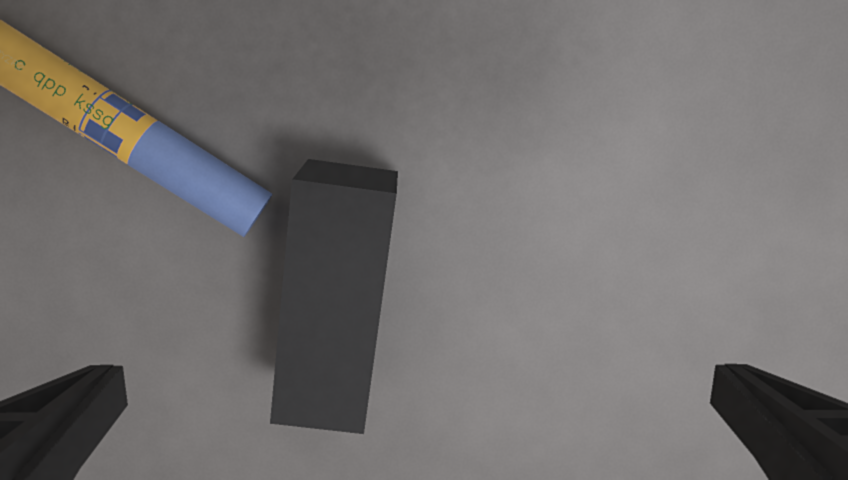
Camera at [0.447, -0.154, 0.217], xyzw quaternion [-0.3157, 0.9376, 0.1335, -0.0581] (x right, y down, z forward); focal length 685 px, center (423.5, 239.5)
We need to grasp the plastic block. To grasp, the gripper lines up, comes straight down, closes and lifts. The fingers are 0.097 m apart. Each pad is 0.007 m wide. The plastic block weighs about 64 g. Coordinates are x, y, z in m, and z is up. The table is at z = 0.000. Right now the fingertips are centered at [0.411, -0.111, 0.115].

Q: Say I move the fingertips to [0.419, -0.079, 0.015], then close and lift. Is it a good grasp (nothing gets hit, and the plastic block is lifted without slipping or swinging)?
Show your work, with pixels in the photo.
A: Open fingertips: [178, 289] and [488, 289]
Their height above the table: 0.015 m
Way in: clear.
The fingers overlap it by 0.017 m from their tips.
Width at the pads: 0.029 m
Once gripped, the pads press on it about 5° from head-on.
Weight: about 64 g
Center of mass: [335, 294], 0.001 m horizontally from the middle of where it's gripped
The pads can hold that.
Answer: Yes.
